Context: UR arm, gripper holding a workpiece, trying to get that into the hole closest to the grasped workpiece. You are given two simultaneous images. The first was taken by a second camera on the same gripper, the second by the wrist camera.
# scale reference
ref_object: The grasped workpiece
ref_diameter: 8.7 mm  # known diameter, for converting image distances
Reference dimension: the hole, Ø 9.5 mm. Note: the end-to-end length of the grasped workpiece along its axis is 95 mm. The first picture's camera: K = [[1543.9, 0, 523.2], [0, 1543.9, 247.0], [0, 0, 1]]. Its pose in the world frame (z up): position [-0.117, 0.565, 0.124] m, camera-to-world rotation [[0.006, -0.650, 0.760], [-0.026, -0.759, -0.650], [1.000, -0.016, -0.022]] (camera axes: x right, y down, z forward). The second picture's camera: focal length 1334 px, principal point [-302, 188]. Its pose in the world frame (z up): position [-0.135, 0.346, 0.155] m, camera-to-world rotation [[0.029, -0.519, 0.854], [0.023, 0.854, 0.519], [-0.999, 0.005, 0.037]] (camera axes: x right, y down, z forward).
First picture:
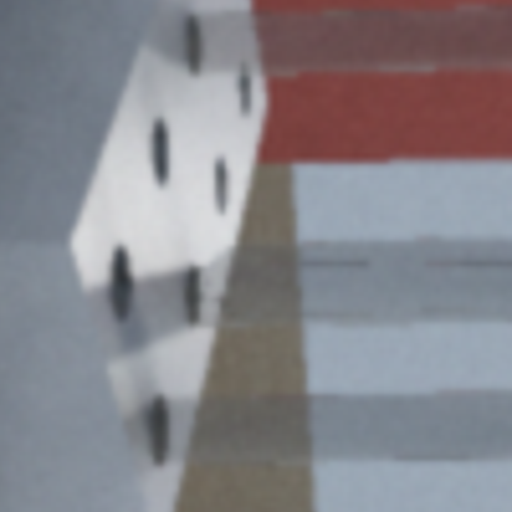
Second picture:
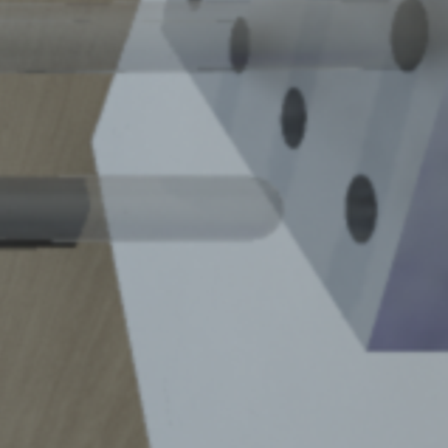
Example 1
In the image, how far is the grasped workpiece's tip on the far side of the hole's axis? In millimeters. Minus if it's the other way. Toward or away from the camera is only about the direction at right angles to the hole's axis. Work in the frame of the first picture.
0.1
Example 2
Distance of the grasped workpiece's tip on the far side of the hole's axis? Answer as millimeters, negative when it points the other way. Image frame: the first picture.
0.1
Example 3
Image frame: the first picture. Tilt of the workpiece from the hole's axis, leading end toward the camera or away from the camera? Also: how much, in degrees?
0 degrees
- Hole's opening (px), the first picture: [121, 282]
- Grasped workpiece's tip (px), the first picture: [209, 280]
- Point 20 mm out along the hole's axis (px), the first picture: [288, 280]
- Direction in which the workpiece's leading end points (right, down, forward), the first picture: [-1.00, 0.02, 0.01]
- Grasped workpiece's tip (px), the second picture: [280, 208]
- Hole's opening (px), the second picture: [360, 209]
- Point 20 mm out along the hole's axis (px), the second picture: [210, 209]
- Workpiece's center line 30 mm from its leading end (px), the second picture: [56, 208]
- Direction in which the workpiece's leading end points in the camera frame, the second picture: [1.00, 0.00, -0.05]
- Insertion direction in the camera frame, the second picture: [1.00, -0.01, -0.04]
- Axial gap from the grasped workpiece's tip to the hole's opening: 10.5 mm
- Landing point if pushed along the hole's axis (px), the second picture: [360, 208]
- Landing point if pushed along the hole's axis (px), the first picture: [121, 282]
